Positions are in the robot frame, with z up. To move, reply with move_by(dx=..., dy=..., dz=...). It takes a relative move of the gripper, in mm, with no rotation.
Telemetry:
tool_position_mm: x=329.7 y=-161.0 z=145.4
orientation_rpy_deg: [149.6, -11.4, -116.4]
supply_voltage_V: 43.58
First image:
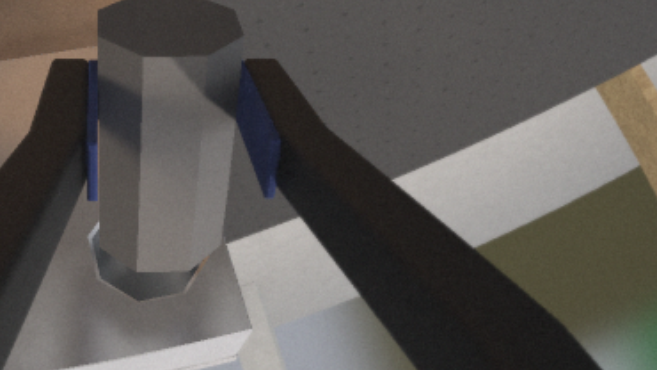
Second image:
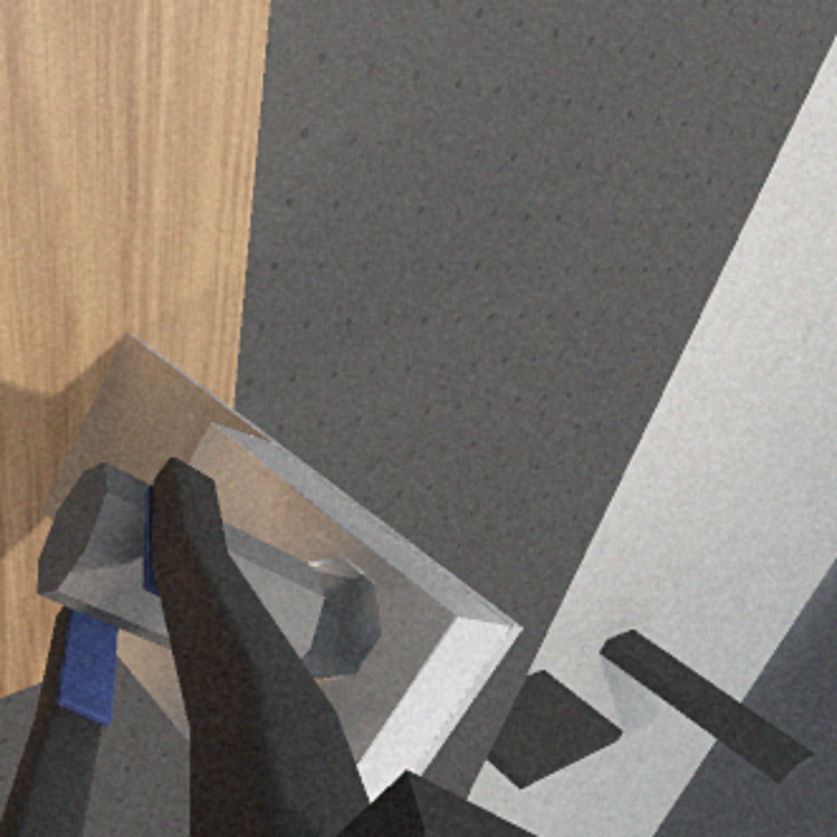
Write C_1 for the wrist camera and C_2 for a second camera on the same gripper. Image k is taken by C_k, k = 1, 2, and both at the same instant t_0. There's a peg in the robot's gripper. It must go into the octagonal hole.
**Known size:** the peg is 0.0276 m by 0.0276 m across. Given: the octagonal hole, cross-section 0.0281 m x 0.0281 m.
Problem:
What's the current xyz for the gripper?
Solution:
x=329.7 y=-161.0 z=145.4
